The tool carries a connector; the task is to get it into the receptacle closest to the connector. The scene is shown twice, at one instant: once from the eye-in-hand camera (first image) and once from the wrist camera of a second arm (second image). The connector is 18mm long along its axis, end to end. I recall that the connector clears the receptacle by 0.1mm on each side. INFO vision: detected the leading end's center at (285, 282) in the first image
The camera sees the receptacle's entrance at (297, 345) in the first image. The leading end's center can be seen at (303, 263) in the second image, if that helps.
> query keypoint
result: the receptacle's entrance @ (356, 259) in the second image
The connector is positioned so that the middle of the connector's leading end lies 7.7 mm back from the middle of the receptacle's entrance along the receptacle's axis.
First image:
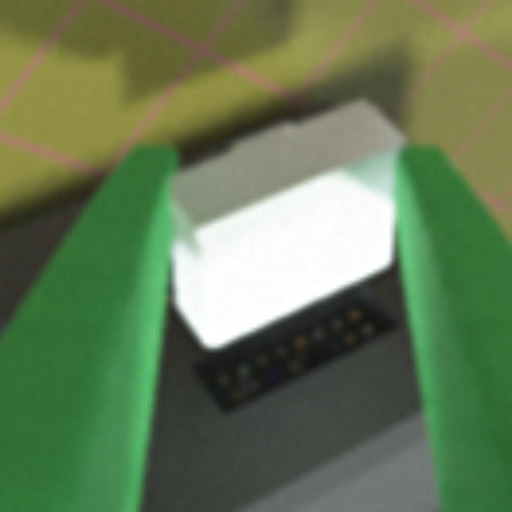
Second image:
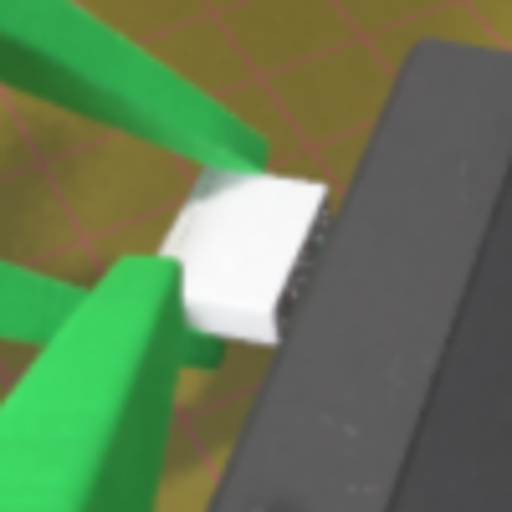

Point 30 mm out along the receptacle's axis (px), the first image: (307, 149)
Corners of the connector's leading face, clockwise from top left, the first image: (175, 301), (353, 221), (391, 262), (209, 349)
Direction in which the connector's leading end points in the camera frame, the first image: [0.00, 0.79, 0.62]
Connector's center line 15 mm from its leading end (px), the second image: (199, 246)
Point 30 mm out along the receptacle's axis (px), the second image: (146, 218)
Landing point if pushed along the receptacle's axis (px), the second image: (358, 274)
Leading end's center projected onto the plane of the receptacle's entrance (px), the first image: (283, 327)
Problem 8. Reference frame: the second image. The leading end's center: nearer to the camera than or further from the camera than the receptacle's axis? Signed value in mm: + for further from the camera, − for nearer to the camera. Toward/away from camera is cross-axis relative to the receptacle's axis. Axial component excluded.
2
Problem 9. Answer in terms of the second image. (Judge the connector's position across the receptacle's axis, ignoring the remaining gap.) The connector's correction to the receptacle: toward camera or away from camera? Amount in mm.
Toward camera, 2 mm.
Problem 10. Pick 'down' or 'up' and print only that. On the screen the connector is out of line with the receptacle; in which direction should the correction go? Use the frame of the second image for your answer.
up
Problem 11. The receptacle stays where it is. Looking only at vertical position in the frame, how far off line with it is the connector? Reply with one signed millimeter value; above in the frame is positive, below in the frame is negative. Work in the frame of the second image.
-2 mm
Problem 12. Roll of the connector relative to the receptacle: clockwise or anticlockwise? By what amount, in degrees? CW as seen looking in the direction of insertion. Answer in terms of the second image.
Clockwise, 0.3 deg
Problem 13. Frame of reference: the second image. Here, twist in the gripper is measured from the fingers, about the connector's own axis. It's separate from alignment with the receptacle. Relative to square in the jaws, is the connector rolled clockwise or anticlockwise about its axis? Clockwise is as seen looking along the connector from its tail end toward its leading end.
Anticlockwise
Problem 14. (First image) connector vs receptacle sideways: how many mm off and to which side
2 mm, left
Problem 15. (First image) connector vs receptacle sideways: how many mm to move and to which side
2 mm, right
